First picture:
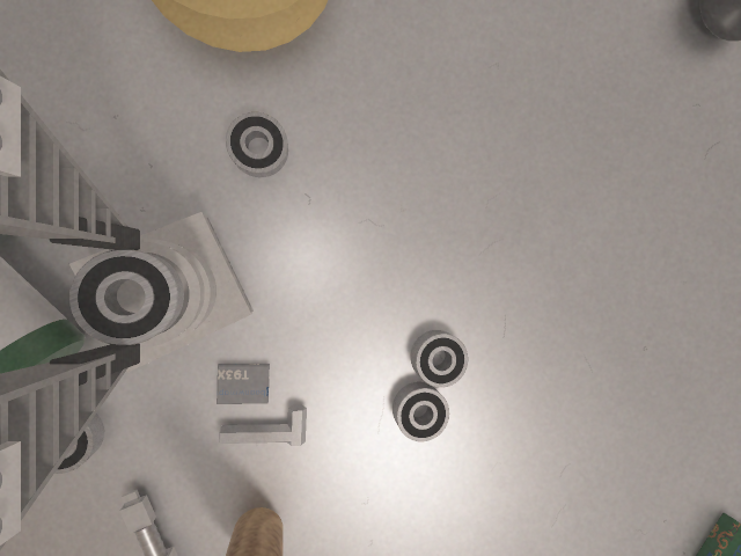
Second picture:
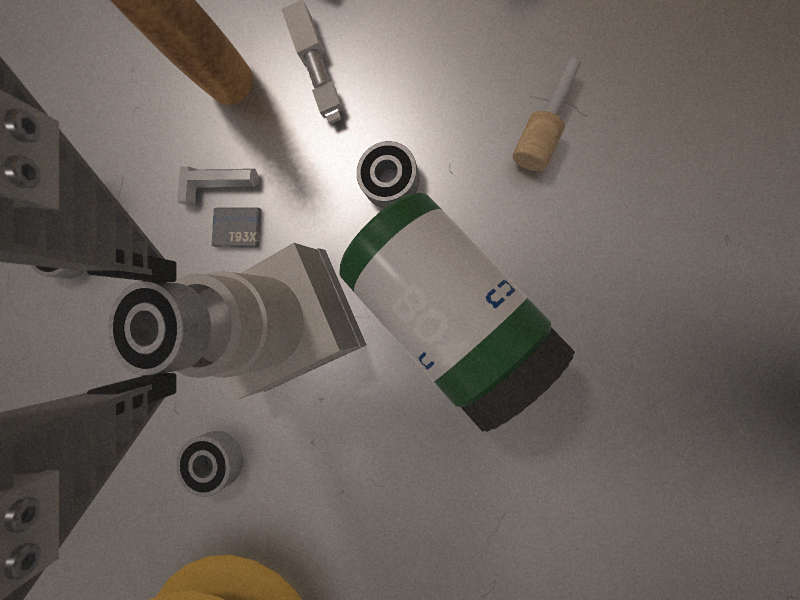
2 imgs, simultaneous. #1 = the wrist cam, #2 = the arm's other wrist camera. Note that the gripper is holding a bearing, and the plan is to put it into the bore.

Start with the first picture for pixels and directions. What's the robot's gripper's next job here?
It's lined up and straight, so slide it straight in.

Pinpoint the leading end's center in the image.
x=135, y=295

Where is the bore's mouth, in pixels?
x=143, y=294

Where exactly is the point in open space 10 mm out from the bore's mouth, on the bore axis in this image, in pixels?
x=135, y=295

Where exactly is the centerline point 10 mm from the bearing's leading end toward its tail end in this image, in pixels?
x=126, y=297

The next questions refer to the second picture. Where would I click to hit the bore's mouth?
x=196, y=325

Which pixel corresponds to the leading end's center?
x=174, y=326

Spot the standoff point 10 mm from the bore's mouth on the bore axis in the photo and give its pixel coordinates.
x=173, y=326

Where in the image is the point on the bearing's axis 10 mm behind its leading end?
x=148, y=328

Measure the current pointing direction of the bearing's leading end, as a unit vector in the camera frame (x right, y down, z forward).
[0.27, 0.00, 0.96]

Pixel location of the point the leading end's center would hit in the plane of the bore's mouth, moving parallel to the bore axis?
x=196, y=325

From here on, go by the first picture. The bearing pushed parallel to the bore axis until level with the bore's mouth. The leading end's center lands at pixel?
x=143, y=294
